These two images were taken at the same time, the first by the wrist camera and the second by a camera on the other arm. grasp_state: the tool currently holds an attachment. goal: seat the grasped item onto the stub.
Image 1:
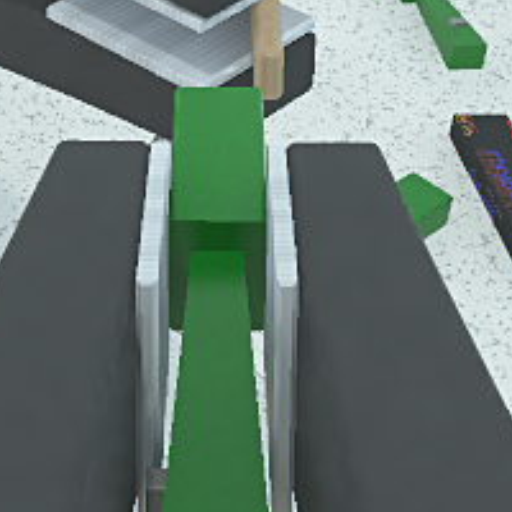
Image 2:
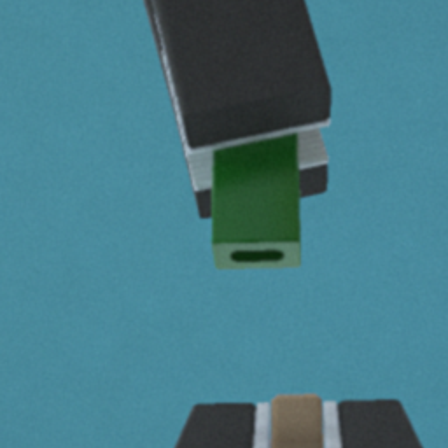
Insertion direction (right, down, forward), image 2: [0.03, 0.88, -0.47]
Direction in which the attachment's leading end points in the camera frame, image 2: [0.03, 0.89, -0.45]
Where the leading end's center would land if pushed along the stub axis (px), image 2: (257,381)
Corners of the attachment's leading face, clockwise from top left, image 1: (174,85), (262,85), (260,188), (175,187)
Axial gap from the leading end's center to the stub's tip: 19 mm
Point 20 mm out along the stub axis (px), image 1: (276,186)
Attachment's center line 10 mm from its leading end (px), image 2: (256,194)
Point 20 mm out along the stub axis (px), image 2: (294,267)
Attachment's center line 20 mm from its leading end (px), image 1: (217,267)
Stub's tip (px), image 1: (269,77)
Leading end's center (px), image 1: (218,137)
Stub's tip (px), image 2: (296,396)
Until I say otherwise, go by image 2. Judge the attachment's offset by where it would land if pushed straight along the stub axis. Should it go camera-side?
No.
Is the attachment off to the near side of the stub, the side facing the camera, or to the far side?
near
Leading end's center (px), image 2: (257,256)
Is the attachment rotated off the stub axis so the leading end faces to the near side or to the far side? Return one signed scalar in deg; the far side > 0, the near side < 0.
0.9
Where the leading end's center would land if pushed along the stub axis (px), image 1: (216,38)
